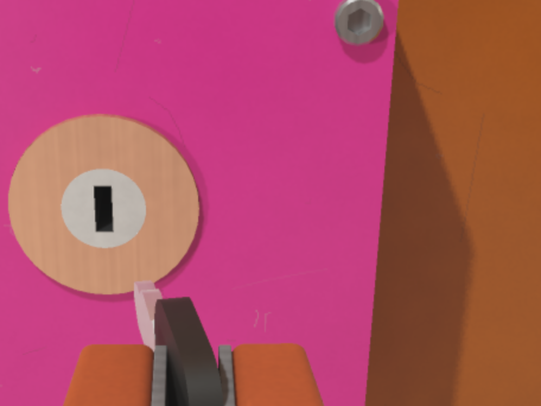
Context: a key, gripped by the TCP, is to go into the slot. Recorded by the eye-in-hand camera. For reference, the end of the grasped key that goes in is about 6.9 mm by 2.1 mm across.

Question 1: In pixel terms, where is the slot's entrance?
(103, 209)

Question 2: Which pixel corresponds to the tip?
(142, 288)

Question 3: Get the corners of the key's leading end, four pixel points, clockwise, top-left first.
(133, 281), (150, 280), (150, 295), (134, 296)

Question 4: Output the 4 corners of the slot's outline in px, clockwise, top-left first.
(93, 185), (111, 185), (113, 232), (95, 232)

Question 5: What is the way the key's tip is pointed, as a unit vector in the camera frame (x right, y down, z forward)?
[-0.17, -0.46, 0.87]

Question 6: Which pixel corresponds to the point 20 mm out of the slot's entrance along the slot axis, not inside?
(93, 265)

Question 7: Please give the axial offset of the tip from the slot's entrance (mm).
34 mm

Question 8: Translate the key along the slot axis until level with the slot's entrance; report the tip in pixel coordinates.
(150, 188)

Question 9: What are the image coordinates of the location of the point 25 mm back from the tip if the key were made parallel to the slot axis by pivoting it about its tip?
(133, 395)

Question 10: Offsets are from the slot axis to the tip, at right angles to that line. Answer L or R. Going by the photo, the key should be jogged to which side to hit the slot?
L

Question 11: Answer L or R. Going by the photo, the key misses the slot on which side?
R

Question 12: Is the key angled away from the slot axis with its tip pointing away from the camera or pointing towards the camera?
Away

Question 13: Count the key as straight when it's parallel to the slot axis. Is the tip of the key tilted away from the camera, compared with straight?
Yes

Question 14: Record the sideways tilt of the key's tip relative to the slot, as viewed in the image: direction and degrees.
Left, 10°

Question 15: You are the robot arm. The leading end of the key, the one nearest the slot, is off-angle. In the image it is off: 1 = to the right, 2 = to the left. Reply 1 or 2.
2

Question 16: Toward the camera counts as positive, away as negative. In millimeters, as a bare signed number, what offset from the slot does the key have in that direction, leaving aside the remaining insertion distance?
4

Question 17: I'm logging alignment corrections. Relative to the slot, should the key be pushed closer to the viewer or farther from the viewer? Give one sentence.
It should be pushed farther from the viewer.
